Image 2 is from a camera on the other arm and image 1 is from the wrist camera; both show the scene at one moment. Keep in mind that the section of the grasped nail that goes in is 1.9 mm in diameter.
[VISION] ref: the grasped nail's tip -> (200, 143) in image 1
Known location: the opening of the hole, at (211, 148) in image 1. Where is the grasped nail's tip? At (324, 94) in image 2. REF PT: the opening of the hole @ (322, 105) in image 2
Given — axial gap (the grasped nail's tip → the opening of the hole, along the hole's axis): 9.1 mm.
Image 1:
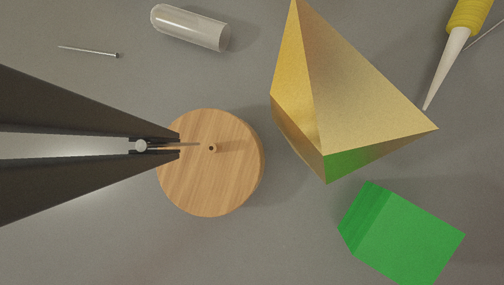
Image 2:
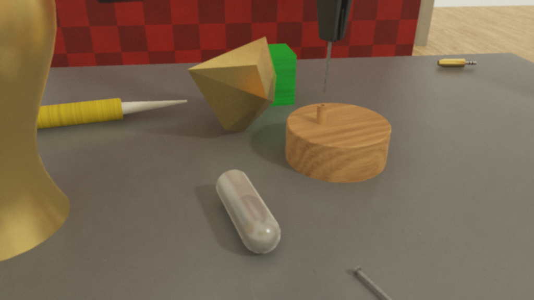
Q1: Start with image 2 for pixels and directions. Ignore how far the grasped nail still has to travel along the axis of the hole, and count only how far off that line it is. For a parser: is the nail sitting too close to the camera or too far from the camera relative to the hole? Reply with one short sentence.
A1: It is too close to the camera.

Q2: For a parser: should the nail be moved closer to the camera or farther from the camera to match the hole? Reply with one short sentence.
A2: It should be moved farther from the camera.

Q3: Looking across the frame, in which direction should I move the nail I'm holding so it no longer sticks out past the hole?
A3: To the left.

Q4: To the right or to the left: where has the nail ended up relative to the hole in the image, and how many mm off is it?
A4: To the right, 1.0 mm
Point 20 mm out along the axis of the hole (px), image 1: (198, 148)
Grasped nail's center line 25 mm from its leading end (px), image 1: (179, 144)
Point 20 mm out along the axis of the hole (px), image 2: (324, 76)
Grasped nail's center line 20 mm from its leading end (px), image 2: (327, 64)
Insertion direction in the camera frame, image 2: [-0.01, 0.88, 0.48]
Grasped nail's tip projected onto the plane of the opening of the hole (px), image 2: (323, 107)
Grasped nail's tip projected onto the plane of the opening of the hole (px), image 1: (205, 143)
